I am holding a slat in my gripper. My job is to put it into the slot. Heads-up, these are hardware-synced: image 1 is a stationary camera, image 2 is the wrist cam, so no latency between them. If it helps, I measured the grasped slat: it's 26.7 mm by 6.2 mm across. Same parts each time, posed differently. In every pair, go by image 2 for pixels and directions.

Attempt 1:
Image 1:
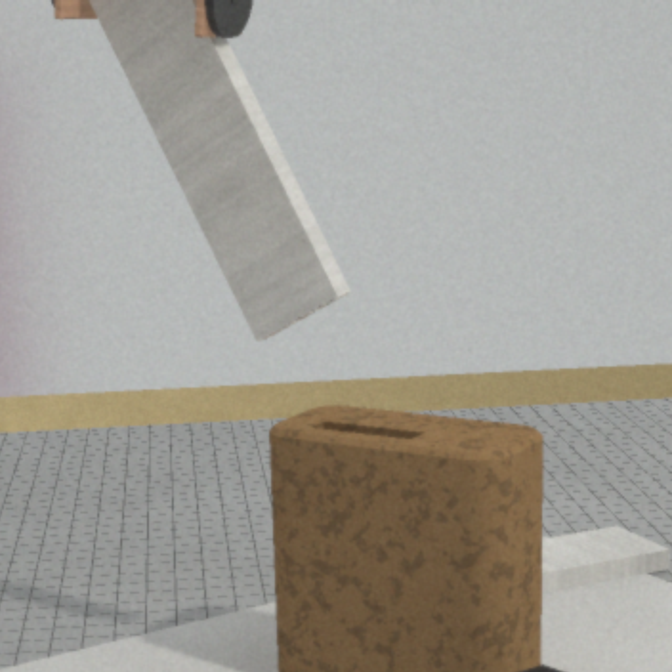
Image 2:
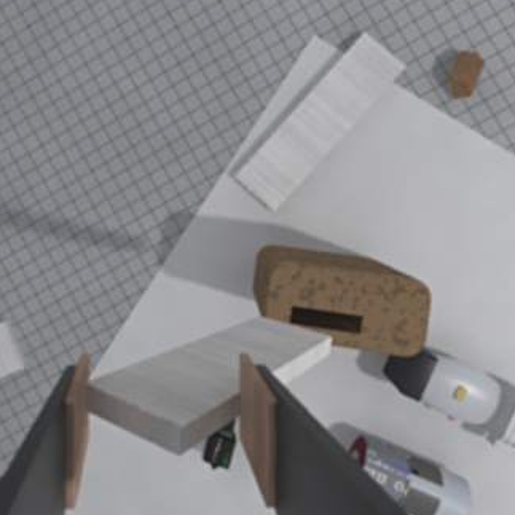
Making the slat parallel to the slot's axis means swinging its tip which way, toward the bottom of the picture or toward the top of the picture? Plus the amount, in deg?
2 degrees up
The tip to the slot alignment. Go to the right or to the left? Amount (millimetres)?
16.1 mm right
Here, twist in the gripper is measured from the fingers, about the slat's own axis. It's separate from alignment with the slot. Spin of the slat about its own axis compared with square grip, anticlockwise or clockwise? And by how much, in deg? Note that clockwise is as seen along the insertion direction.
9 degrees clockwise
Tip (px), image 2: (293, 334)
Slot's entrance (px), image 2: (326, 320)
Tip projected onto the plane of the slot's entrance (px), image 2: (285, 317)
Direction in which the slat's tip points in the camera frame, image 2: [0.57, 0.03, 0.82]

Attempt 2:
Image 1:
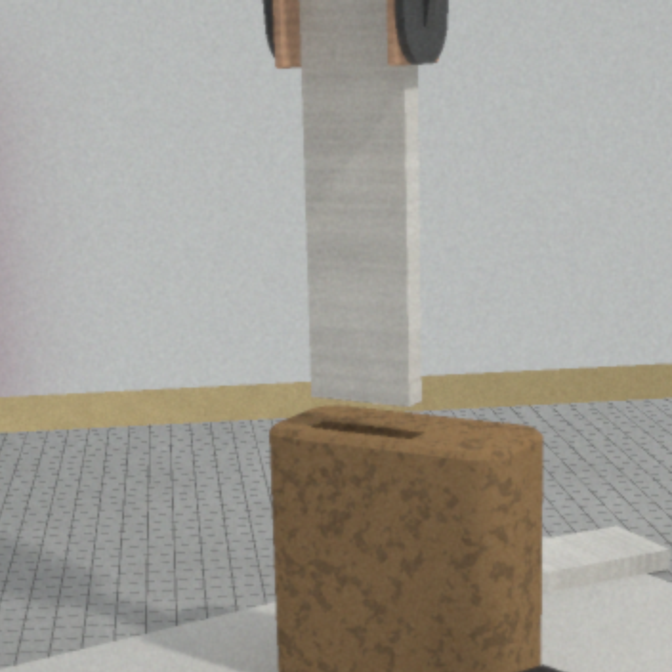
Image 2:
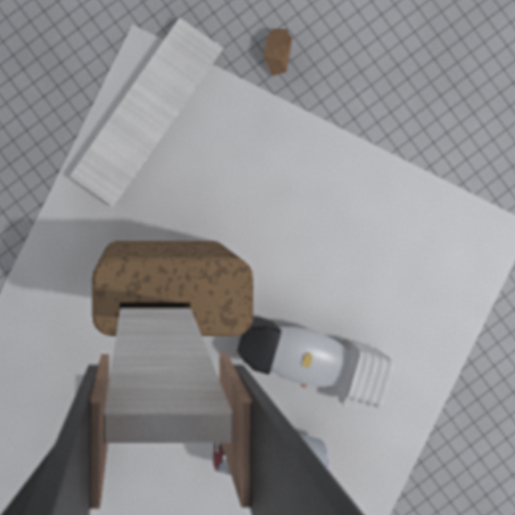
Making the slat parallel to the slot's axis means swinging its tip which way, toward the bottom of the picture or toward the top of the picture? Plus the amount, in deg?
0 degrees
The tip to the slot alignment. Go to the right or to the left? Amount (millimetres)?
0.0 mm
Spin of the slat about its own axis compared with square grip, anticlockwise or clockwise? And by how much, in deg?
0 degrees
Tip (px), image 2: (155, 316)
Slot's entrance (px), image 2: (154, 311)
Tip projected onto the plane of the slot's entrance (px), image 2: (154, 311)
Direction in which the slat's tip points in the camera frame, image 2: [-0.02, -0.01, 1.00]

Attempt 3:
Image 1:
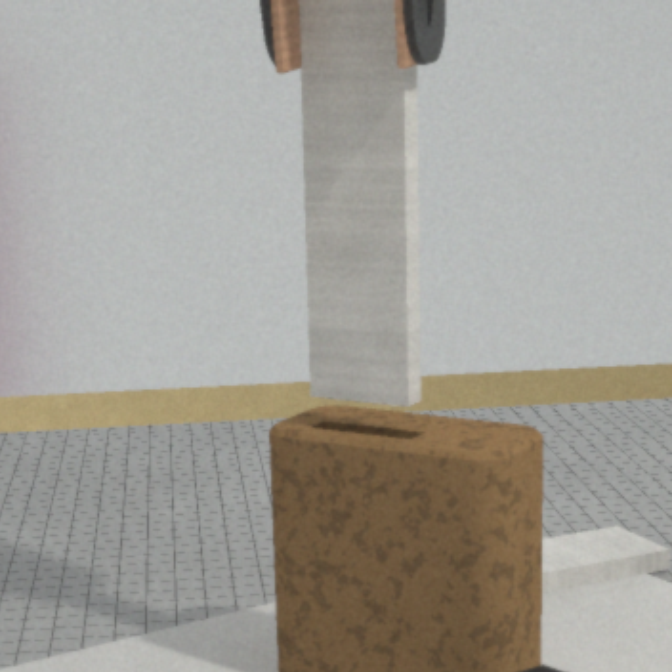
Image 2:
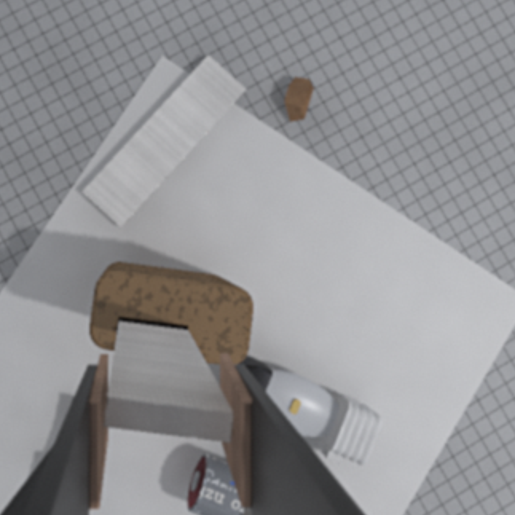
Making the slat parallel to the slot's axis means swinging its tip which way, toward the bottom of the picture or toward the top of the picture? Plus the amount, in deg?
0 degrees
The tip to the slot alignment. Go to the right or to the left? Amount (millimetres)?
0.2 mm right
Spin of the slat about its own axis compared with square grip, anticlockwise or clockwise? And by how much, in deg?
8 degrees clockwise
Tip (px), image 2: (152, 333)
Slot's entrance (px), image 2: (152, 330)
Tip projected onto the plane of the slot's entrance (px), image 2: (151, 330)
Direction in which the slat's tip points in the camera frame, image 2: [-0.03, 0.08, 1.00]

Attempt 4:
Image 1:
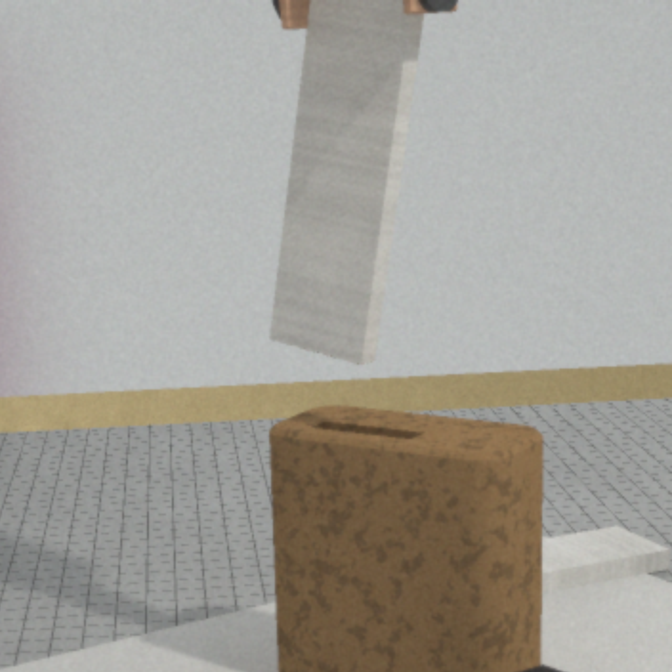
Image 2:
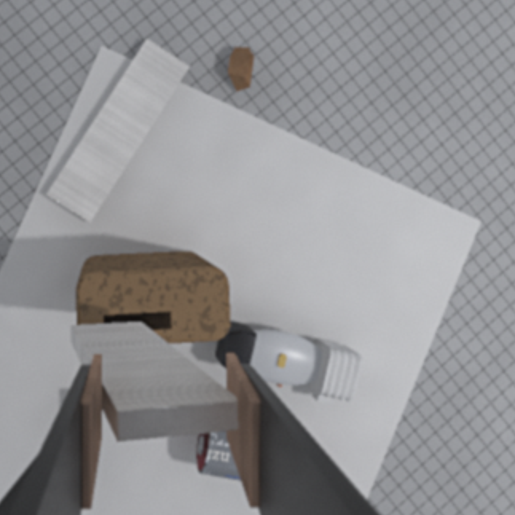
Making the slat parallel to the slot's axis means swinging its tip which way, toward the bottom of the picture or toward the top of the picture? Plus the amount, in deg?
3 degrees up
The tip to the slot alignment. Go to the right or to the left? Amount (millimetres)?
12.9 mm right
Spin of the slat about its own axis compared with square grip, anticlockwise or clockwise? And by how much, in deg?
0 degrees
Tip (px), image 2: (106, 331)
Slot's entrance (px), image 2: (137, 322)
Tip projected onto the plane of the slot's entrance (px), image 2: (106, 320)
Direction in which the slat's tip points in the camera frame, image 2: [-0.24, 0.06, 0.97]
